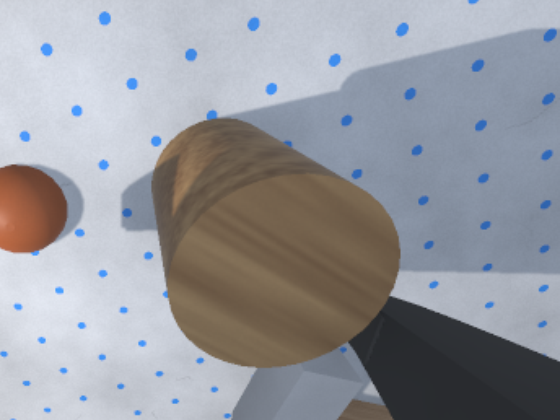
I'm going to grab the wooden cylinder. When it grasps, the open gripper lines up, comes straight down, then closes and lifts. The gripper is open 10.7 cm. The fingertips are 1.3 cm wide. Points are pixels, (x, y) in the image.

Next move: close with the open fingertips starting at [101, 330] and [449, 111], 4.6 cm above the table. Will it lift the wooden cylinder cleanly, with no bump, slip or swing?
Yes.
